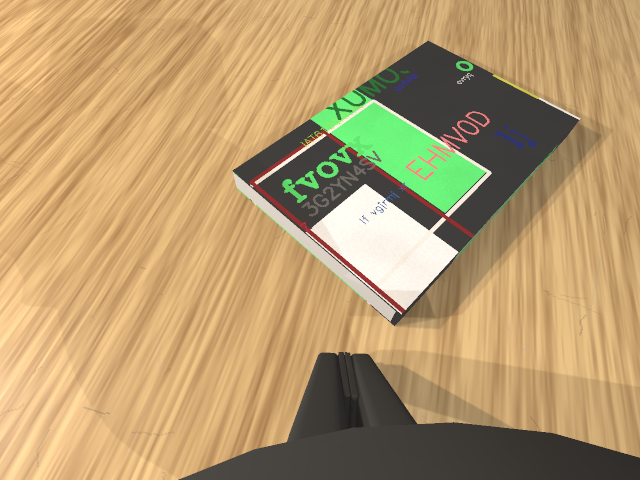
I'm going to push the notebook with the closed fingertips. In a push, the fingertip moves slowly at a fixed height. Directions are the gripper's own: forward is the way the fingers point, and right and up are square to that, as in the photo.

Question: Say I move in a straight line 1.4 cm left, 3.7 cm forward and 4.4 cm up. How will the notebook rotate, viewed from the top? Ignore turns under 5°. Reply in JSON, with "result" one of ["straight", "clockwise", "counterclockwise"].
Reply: {"result": "clockwise"}

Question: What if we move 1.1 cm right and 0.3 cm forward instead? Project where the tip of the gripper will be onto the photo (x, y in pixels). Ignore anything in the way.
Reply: [377, 364]

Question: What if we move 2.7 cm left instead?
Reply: [257, 365]
